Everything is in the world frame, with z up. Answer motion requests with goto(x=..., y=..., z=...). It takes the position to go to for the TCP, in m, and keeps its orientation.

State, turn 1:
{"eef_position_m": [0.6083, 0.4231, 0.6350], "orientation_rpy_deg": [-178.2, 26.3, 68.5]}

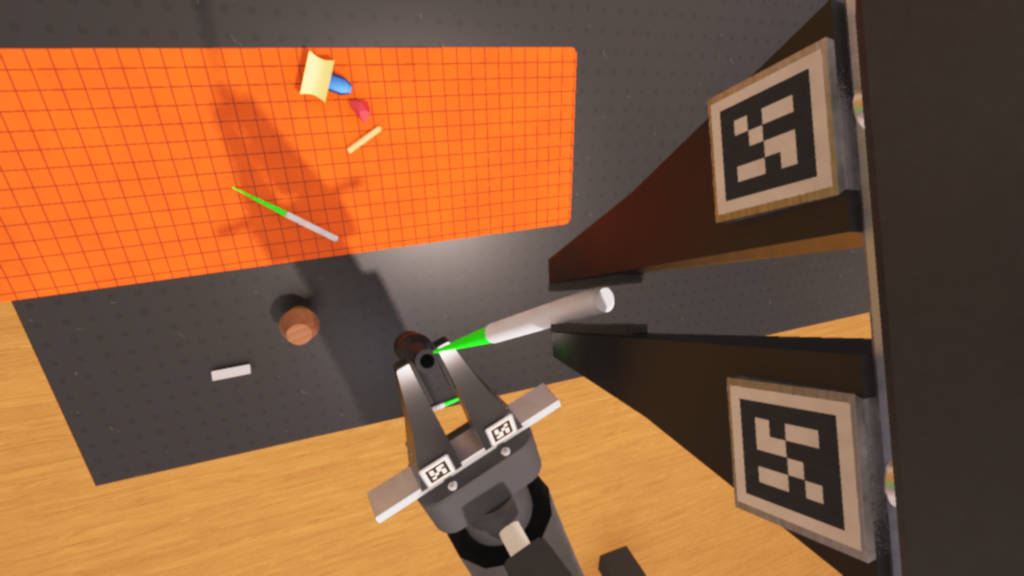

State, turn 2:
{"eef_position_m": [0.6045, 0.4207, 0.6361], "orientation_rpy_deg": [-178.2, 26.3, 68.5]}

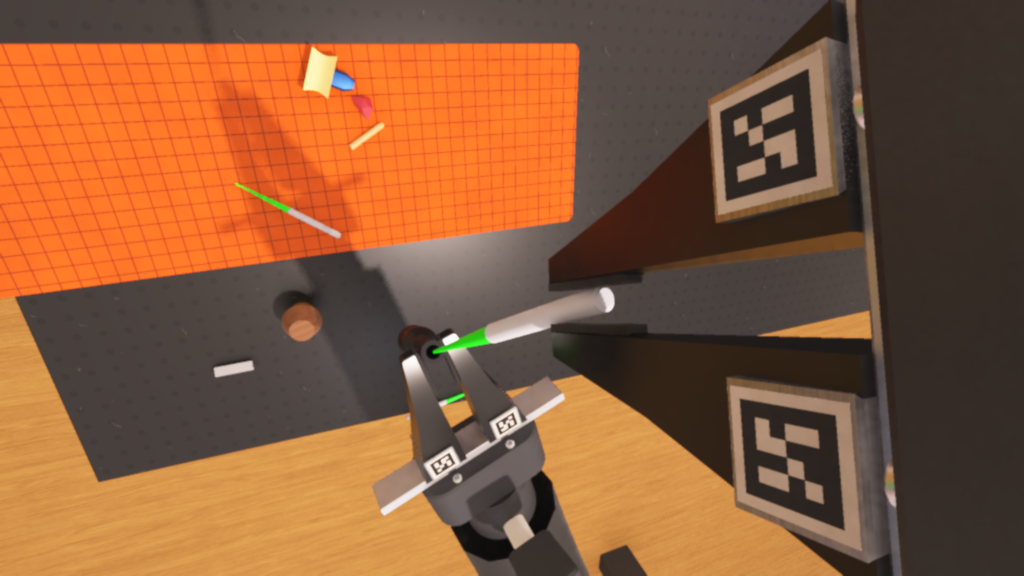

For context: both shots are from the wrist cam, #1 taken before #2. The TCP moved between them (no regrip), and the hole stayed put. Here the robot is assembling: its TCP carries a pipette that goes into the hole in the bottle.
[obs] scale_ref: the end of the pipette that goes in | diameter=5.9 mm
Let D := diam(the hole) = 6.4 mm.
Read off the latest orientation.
[-178.2, 26.3, 68.5]
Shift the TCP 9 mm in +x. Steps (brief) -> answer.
Now at [0.6045, 0.4207, 0.6361]
Move by [0.0090, 0.0000, 0.0000]
x: 0.6045 + 0.0090 = 0.6135
y: 0.4207 + 0.0000 = 0.4207
z: 0.6361 + 0.0000 = 0.6361
So: goto(x=0.6135, y=0.4207, z=0.6361)
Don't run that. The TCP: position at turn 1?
[0.6083, 0.4231, 0.6350]
